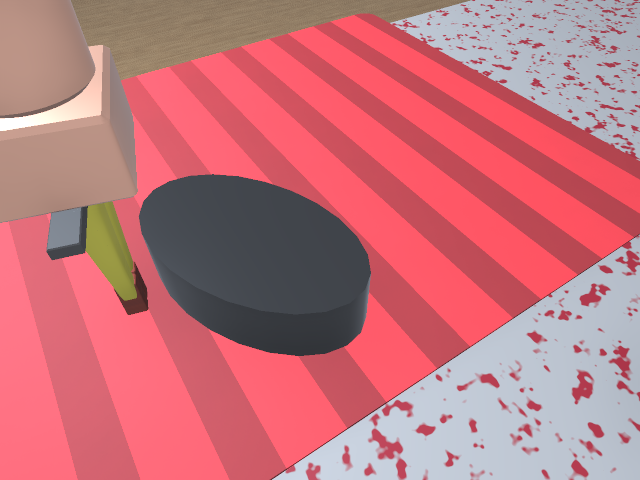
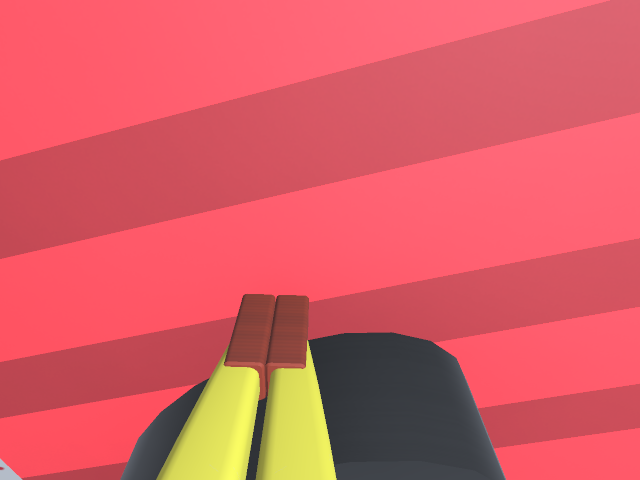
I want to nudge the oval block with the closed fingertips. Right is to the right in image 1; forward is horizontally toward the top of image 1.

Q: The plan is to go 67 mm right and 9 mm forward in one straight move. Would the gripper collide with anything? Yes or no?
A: Yes
